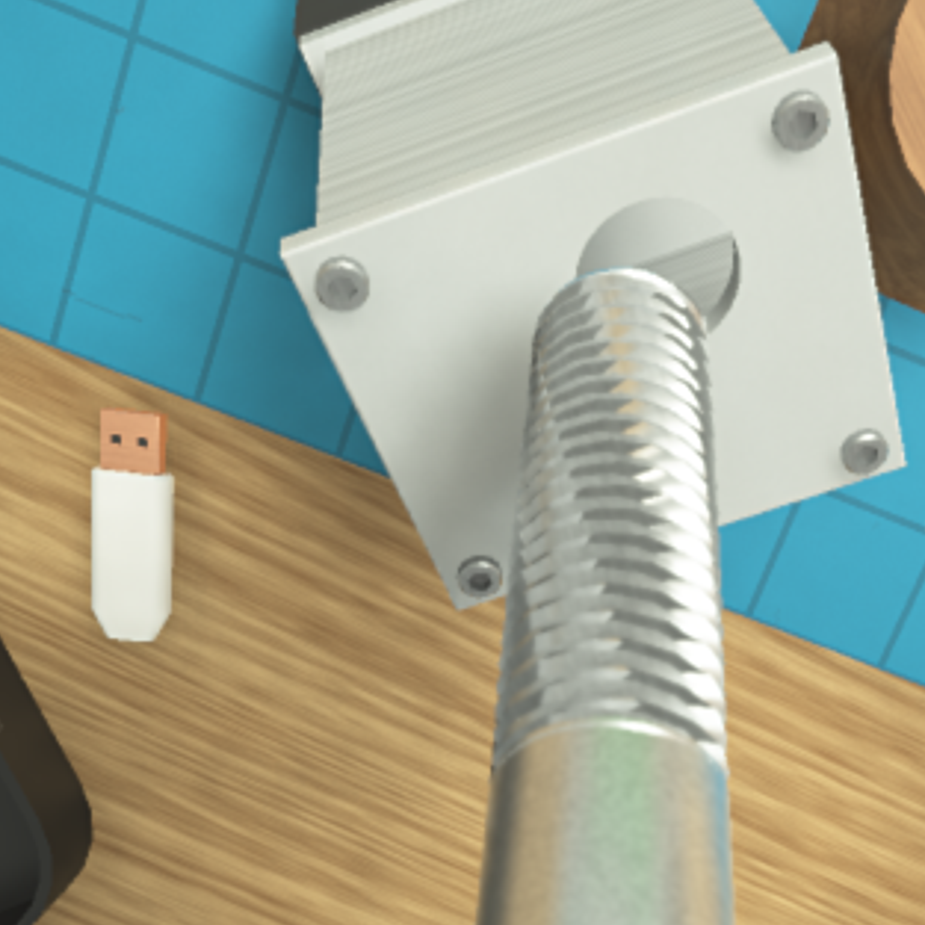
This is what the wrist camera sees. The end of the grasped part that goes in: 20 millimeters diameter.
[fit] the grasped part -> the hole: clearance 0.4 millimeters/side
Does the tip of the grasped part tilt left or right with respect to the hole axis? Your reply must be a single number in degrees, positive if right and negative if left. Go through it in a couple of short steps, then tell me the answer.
Tip at [620, 342]
50 mm back along its center line: [612, 672]
If it were straight, that would be at [702, 628]
The difference has a component of 101.0 px left
At about 11.61 px/mm, that's 101.0 / 11.61 = 8.7 mm
Its tail end leans asin(8.7 / 50) = 10° that way, so its tip points right
=> 10
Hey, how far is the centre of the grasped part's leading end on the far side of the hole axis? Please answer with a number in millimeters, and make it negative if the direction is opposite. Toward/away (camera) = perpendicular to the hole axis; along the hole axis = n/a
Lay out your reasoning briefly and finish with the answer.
Tip at [620, 342], hole at [658, 279]
Gap along the axis ≈ 20.1 mm
Pushed straight in, it lands at [597, 262]
Its miss has a component of 36.5 px toward the camera
Scale that way ≈ 7.57 px/mm
Offset = 36.5 / 7.57 = 4.8 mm
=> -4.8
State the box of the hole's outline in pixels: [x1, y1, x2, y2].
[575, 197, 740, 355]
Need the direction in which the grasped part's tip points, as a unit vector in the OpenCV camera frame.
[0.03, -0.75, 0.66]
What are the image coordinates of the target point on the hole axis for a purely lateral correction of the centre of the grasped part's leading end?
[686, 360]
